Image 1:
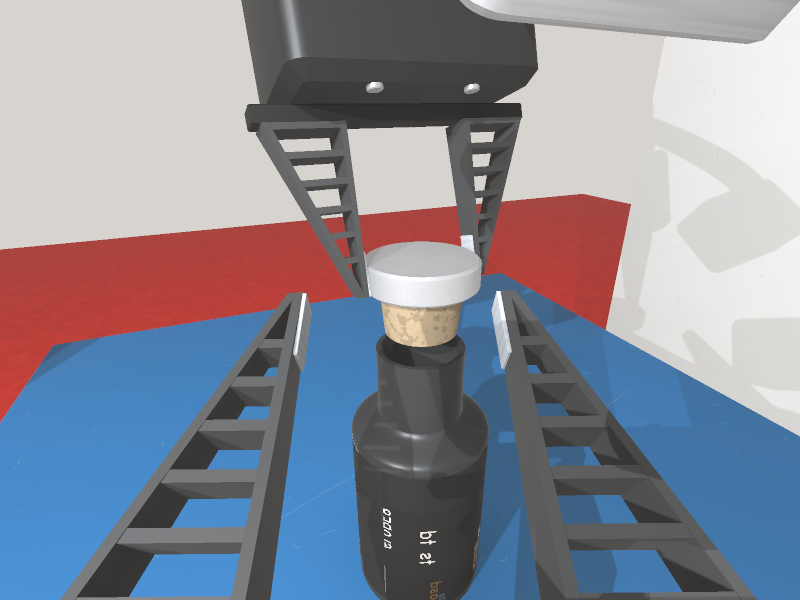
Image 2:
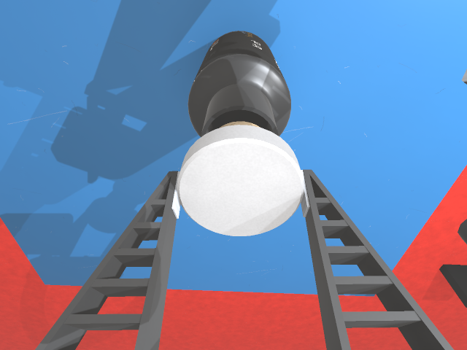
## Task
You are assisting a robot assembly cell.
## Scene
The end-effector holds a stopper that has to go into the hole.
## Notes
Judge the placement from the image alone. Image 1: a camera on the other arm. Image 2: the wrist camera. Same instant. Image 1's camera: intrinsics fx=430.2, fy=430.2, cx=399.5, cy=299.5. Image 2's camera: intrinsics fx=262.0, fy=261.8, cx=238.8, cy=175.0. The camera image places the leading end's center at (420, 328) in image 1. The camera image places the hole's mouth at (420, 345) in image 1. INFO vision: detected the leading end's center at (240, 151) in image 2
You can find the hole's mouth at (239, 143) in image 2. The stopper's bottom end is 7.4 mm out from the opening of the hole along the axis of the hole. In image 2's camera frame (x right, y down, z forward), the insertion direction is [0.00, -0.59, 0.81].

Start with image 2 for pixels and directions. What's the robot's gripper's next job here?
It's lined up and straight, so slide it straight in.
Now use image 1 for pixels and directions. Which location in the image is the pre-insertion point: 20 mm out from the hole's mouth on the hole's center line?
(420, 299)
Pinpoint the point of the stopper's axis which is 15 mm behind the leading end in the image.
(421, 293)
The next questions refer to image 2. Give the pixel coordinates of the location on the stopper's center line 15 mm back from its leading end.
(240, 171)
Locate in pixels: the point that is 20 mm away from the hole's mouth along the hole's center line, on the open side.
(240, 168)
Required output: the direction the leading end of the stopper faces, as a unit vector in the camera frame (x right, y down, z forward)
[0.00, -0.59, 0.81]
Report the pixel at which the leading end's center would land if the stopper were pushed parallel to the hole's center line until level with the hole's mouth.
(239, 142)
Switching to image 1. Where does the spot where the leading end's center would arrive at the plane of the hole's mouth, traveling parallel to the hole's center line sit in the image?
(420, 345)
